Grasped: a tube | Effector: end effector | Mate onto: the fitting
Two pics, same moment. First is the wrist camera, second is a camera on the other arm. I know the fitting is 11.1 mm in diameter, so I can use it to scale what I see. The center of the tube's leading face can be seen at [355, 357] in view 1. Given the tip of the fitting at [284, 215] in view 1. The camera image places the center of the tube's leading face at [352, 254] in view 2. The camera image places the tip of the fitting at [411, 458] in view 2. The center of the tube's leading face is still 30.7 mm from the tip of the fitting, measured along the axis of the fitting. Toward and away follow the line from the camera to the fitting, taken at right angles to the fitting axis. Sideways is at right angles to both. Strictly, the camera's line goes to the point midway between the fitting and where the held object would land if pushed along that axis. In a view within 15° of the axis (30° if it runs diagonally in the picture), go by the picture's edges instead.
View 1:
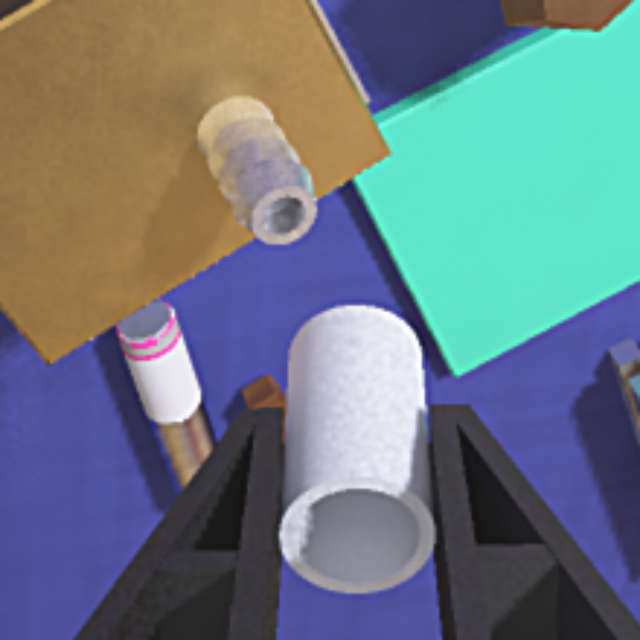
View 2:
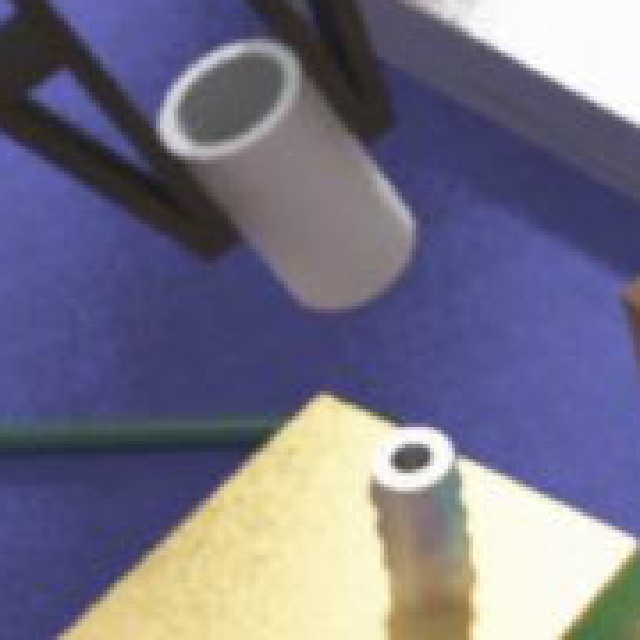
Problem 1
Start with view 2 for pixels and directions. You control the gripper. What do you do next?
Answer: Swing the tube's rear end 19° right and 6° farther from the camera, pivoting on its leading end. Move the tube 2 mm right and 1 mm closer to the camera. Then push it straight on.
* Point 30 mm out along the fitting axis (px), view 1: [368, 362]
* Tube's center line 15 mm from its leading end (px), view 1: [356, 455]
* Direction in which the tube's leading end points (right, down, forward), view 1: [-0.02, -0.43, 0.90]
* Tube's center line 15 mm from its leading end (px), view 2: [283, 166]
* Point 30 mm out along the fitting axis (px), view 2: [377, 262]
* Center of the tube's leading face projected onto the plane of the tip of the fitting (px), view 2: [389, 455]
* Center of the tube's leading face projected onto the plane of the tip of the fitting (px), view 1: [269, 207]
